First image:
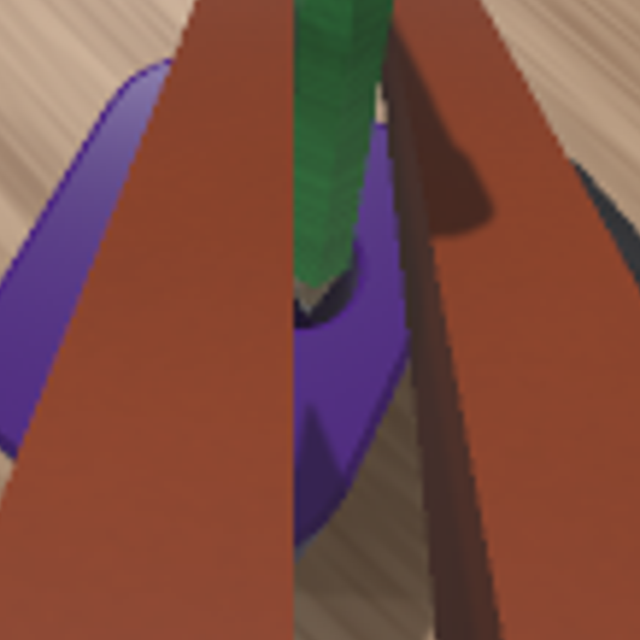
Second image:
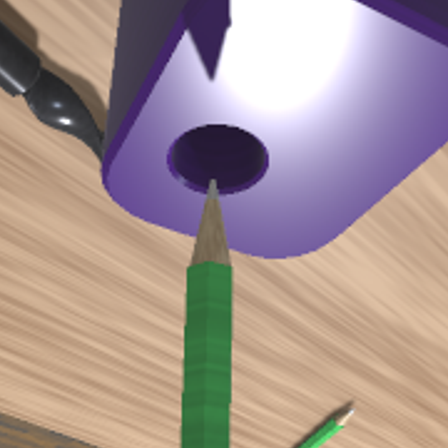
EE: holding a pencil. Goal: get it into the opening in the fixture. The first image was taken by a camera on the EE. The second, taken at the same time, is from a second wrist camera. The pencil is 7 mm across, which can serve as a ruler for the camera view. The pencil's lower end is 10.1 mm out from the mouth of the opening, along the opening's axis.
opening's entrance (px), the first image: (295, 266)
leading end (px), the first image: (307, 309)
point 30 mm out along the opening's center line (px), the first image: (315, 166)
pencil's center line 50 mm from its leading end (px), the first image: (337, 42)
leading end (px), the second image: (213, 180)
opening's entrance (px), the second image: (217, 161)
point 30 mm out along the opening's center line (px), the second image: (208, 333)
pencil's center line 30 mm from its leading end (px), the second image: (207, 384)
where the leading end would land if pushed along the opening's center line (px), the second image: (216, 123)
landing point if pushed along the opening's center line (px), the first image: (300, 334)
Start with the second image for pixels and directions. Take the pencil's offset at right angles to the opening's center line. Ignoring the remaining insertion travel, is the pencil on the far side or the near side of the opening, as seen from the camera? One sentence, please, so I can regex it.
It is on the near side.
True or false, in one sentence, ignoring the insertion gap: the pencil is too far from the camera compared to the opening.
False, it is not too far from the camera.
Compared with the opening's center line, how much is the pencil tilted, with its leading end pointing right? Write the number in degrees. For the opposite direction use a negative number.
-1
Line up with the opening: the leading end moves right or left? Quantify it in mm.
right, 0.5 mm
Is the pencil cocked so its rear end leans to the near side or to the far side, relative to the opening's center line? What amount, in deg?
far side, 6°
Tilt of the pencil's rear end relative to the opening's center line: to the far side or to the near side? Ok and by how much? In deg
far side, 6°
